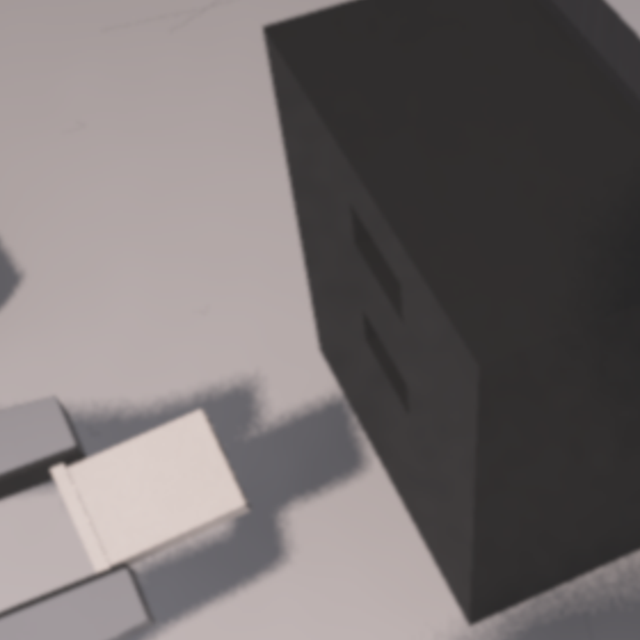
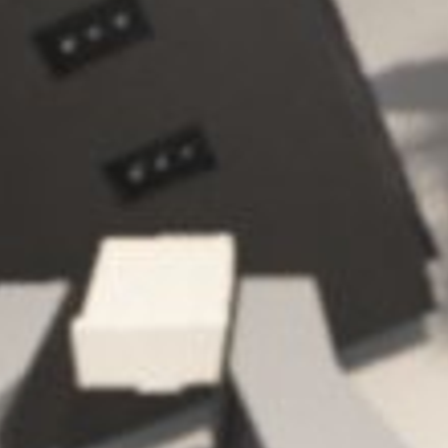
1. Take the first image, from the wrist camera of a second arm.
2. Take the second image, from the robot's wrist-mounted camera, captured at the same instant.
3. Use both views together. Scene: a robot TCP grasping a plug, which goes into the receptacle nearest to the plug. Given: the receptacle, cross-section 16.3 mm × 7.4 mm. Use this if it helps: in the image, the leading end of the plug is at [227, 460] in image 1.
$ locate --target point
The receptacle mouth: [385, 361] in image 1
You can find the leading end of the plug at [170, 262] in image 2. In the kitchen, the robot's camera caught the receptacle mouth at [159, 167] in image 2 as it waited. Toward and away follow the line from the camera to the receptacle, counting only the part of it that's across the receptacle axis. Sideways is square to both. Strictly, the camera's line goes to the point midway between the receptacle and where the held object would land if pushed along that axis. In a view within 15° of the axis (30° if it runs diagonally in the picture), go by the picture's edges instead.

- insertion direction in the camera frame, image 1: [0.90, -0.38, 0.21]
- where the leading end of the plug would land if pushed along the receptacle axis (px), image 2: [190, 196]

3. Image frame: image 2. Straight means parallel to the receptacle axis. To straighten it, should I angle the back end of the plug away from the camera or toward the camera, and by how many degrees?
Toward the camera, 4 degrees

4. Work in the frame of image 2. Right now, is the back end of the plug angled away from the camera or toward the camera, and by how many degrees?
Away from the camera, 4 degrees
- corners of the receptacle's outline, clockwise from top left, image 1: [362, 308], [407, 385], [409, 415], [365, 340]

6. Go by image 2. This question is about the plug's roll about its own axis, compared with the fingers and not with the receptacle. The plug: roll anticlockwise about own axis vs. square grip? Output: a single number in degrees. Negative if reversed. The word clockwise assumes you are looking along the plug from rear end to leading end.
0
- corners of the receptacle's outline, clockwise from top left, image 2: [98, 166], [198, 121], [220, 167], [122, 210]
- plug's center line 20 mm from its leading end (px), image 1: [101, 516]

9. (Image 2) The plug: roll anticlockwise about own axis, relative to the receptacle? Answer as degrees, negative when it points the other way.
-22

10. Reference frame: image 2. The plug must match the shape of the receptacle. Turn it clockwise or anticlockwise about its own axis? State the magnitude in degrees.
anticlockwise, 22°
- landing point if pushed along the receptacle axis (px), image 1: [393, 395]

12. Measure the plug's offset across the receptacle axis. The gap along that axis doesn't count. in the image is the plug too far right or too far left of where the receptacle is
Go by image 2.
too far right

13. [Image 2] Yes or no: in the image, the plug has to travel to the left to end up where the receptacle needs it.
Yes

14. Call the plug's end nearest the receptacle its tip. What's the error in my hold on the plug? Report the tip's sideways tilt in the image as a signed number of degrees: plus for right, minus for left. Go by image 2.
-4°

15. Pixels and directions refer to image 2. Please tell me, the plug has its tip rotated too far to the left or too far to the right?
Too far to the left.
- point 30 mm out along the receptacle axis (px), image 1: [196, 434]
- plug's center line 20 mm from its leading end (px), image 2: [157, 340]
